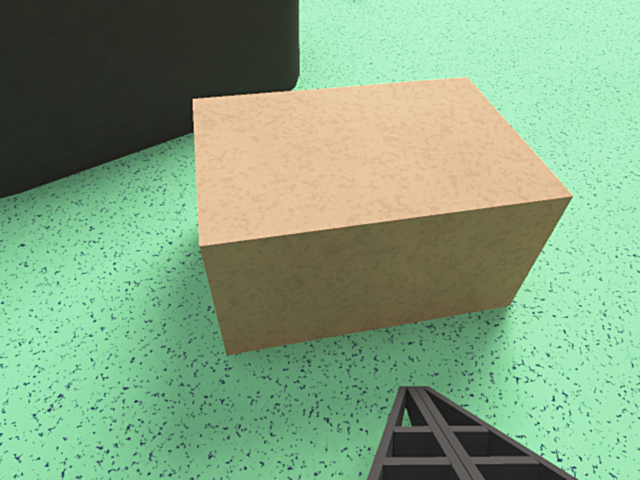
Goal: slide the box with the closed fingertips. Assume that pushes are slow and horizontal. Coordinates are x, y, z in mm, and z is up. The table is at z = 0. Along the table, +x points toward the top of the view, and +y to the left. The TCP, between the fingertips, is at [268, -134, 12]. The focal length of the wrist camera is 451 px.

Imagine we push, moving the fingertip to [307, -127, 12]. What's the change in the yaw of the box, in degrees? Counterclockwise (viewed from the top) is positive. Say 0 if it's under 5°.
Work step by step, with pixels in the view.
The push goes from [413, 395] to [370, 271].
In the view, it goes mostly up.
The center of mass is at [355, 205]. Projected to the push's height, it's at [352, 231].
The push's line passes through the center of mass.
Pushing up, through the center of mass, slides it with almost no turn.
Answer: 0

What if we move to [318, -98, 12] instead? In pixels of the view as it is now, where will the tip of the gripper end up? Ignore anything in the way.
[277, 242]

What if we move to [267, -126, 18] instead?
[382, 389]

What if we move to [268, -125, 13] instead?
[377, 394]
